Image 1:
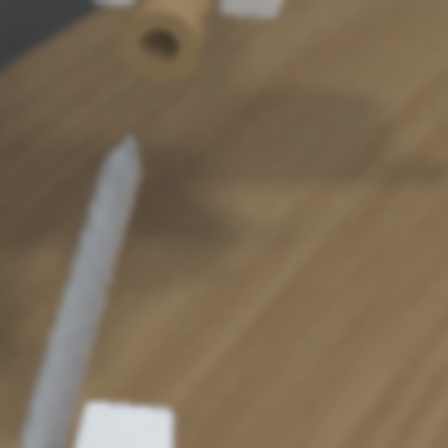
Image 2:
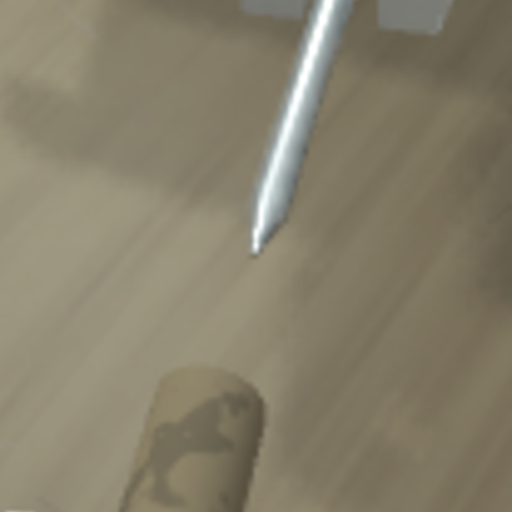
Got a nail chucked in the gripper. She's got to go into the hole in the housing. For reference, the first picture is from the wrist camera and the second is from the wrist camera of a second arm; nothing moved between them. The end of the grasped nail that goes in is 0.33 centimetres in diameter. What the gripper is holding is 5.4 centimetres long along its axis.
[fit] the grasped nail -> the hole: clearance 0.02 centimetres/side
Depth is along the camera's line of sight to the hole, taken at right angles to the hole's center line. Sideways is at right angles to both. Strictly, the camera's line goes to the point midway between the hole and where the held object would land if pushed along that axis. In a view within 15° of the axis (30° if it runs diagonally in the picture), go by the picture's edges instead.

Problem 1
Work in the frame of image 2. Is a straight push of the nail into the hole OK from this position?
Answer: Yes. It's lined up and straight, so push it straight in.
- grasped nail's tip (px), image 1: [131, 137]
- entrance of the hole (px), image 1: [159, 45]
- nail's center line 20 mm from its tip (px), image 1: [87, 287]
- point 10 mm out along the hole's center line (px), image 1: [142, 104]
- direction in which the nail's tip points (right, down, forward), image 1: [-0.06, -0.57, 0.82]
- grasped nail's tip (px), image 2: [253, 255]
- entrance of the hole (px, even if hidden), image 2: [210, 406]
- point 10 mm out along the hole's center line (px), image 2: [239, 305]
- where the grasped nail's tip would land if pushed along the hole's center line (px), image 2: [210, 405]
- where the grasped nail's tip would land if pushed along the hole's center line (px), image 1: [159, 45]
